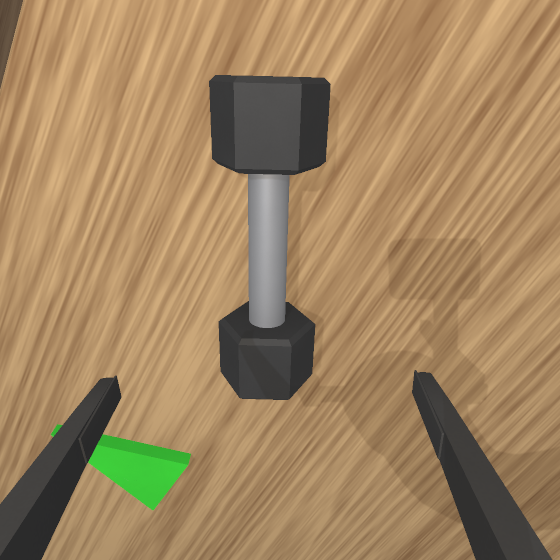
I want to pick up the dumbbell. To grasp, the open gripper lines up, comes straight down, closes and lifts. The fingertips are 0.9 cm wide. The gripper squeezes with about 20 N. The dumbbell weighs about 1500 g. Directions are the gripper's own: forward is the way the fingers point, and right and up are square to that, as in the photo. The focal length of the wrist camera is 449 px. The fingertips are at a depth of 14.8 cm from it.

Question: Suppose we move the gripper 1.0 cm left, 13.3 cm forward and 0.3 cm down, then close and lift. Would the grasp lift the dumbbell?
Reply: No

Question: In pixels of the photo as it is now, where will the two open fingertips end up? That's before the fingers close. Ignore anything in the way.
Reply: (179, 252) and (340, 248)

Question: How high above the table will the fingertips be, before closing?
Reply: 3.5 cm
